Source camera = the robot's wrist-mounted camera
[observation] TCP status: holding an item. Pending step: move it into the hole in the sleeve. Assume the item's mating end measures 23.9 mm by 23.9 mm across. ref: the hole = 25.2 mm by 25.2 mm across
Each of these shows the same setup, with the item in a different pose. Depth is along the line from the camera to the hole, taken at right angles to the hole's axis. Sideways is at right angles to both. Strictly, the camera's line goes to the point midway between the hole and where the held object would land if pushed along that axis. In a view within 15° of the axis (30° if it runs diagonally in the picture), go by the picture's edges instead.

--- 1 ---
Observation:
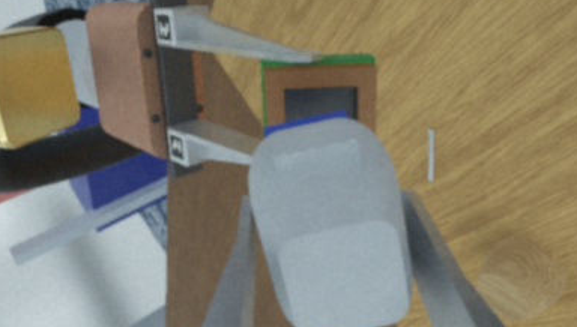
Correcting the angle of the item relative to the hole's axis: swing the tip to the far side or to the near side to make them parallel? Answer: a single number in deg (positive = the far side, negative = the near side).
3.5

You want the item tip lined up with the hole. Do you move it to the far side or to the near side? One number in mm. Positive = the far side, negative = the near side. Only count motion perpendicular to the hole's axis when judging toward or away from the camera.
-0.1

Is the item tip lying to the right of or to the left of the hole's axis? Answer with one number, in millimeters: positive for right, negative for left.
-5.5

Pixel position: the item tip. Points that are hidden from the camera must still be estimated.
(311, 153)

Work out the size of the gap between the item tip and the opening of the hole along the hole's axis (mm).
26.7 mm

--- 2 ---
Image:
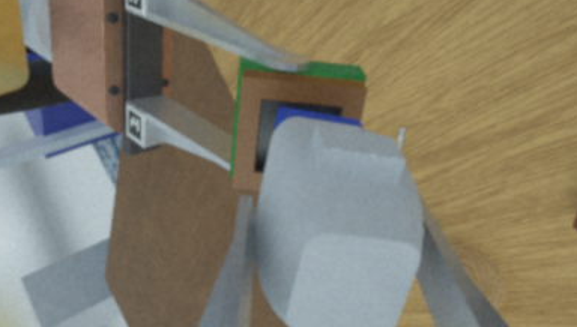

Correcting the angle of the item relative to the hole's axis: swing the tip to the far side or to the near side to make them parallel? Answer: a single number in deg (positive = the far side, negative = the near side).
0.7

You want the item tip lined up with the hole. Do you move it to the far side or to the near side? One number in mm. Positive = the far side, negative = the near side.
1.6

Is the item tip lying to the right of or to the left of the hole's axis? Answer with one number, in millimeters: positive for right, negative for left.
3.5

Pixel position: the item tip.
(310, 148)

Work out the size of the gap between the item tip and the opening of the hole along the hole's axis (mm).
10.5 mm

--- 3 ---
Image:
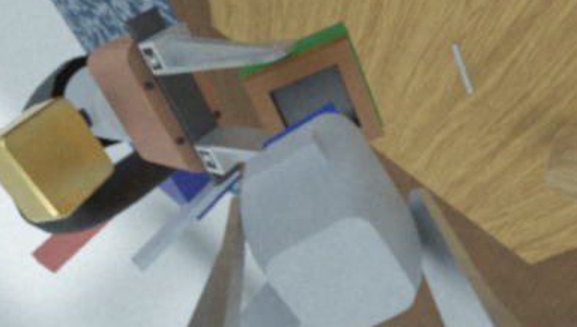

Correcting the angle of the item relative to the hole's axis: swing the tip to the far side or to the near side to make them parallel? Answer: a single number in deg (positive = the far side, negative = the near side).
-2.5

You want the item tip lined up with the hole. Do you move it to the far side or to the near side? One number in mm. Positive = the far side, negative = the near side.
-1.7

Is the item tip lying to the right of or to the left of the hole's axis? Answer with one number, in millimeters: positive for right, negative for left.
-2.1

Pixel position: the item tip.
(317, 152)

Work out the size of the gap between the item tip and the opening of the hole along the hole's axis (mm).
30.1 mm

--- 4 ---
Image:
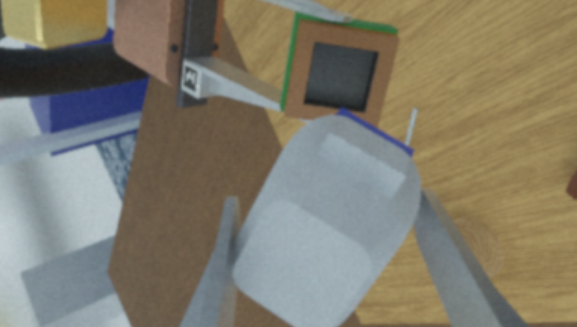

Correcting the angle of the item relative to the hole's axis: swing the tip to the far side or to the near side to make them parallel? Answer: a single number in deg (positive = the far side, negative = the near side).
-12.4

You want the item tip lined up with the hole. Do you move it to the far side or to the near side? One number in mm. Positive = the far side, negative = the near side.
-8.5

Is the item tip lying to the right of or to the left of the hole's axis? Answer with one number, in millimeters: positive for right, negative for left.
-5.2

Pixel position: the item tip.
(358, 159)

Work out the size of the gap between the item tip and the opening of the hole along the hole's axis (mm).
53.9 mm
